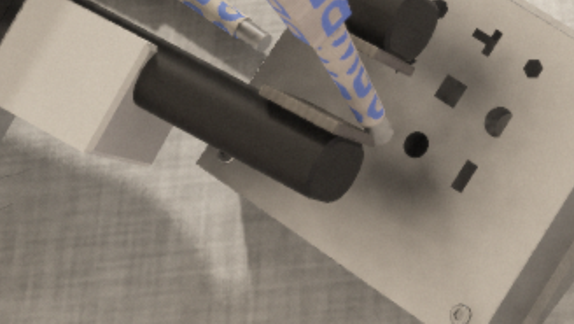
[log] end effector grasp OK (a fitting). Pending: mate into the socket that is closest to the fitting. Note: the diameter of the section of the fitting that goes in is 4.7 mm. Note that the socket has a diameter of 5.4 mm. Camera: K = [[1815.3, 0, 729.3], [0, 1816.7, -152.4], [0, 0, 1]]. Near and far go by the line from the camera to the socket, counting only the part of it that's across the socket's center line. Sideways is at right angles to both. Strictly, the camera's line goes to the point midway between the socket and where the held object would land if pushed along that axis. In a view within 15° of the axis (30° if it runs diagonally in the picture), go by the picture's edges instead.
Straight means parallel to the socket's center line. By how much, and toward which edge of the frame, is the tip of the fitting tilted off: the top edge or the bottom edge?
21° toward the bottom edge
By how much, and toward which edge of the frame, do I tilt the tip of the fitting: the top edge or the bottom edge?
21° toward the top edge
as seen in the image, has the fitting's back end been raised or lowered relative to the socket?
it's been raised.
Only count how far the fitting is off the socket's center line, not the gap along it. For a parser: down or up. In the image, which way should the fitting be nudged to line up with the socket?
up
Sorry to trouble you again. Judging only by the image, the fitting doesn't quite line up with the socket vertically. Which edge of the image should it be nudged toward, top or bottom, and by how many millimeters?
Top, 1.2 mm
